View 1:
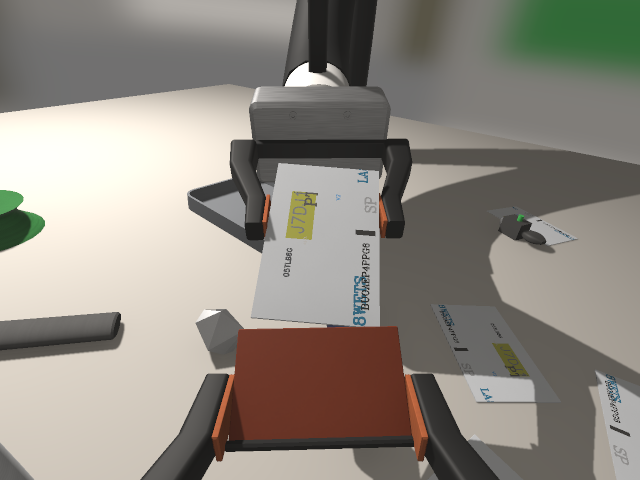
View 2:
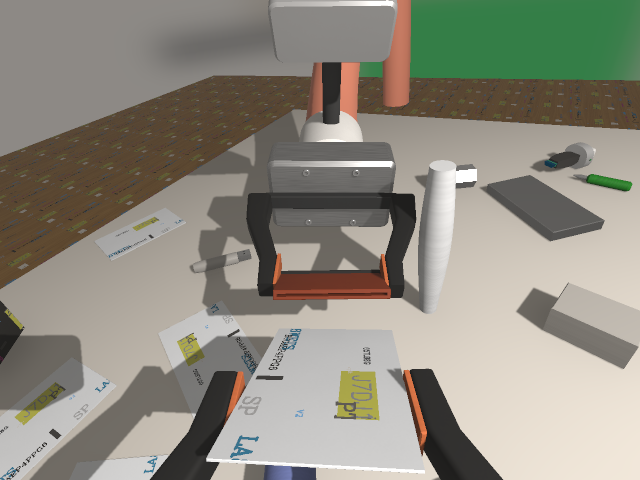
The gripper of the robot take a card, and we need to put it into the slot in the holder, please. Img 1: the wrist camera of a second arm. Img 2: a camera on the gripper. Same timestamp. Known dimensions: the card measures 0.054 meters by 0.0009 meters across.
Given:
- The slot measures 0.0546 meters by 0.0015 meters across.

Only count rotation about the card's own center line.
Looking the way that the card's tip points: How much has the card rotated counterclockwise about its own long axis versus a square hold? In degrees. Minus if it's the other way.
1
